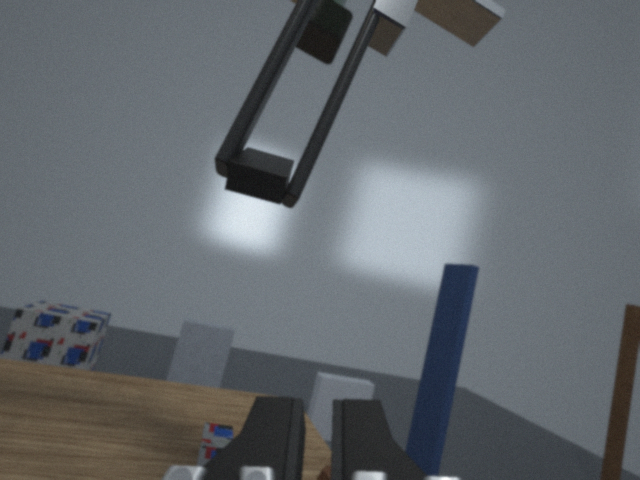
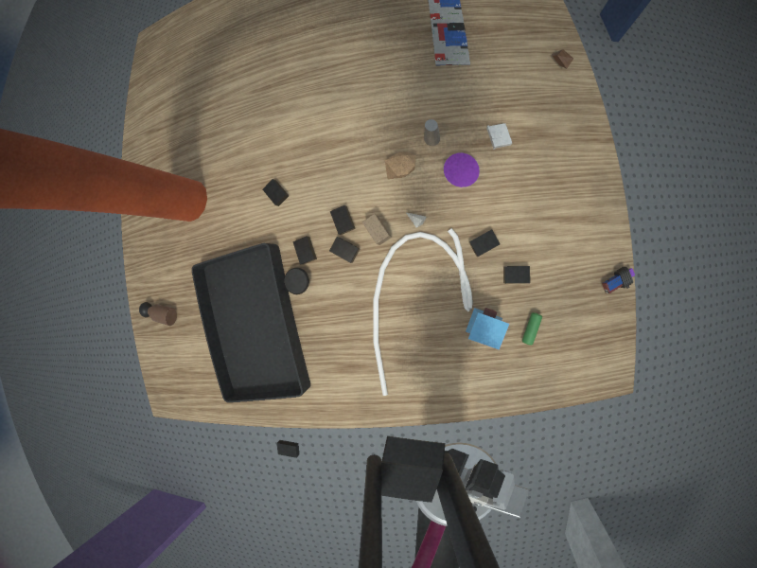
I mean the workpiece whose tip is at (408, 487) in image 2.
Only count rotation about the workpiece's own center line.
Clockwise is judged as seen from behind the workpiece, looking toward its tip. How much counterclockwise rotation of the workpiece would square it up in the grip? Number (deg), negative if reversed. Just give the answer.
11
